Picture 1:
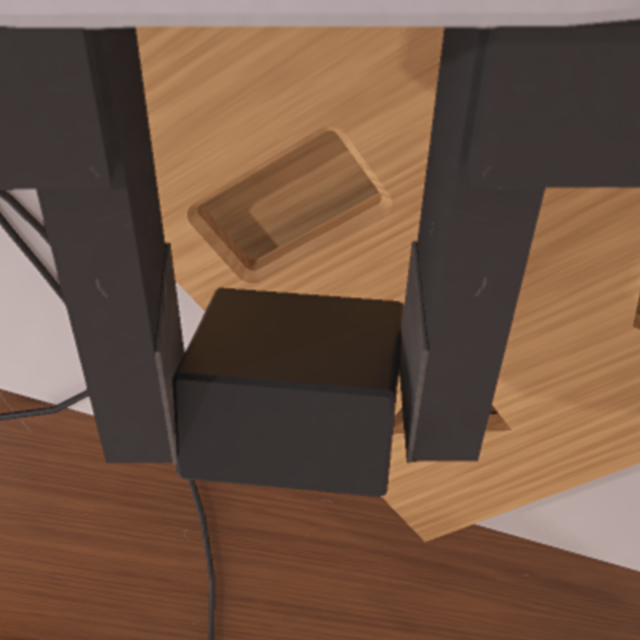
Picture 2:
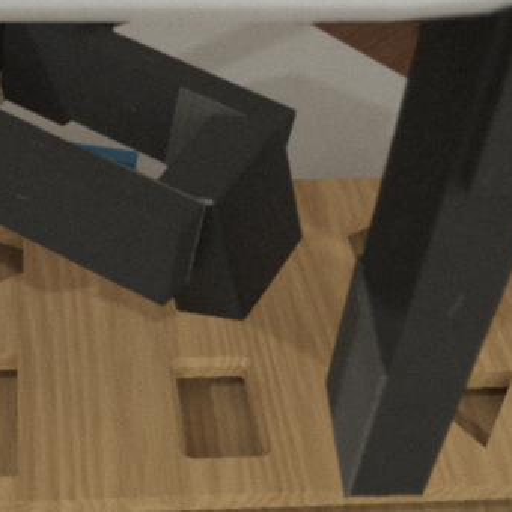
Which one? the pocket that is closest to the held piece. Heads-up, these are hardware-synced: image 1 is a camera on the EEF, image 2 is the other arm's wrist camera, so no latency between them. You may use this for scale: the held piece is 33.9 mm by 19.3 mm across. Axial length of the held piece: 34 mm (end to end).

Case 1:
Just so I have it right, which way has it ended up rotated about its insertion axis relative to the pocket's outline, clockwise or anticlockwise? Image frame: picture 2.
Clockwise

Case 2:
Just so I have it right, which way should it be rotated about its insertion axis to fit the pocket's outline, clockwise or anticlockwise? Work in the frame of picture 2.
Anticlockwise

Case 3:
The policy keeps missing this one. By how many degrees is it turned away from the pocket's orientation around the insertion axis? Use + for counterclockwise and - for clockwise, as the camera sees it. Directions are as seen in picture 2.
-34.6°

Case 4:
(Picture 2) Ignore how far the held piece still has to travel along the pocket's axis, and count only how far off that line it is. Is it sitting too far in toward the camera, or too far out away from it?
Too far out away from it

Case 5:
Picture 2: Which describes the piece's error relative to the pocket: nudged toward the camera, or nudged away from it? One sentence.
It's nudged away from the camera.

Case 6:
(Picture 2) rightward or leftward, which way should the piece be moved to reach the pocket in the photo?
leftward

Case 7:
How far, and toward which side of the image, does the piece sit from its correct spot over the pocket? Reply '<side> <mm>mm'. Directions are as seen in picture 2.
right 1mm

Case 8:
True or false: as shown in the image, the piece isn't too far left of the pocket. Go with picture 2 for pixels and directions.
True

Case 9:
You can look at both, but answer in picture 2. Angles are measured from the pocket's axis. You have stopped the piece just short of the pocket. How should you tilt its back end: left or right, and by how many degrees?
Right, 16.7°

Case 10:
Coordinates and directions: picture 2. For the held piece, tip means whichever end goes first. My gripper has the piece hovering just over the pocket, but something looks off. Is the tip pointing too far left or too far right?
Too far right.
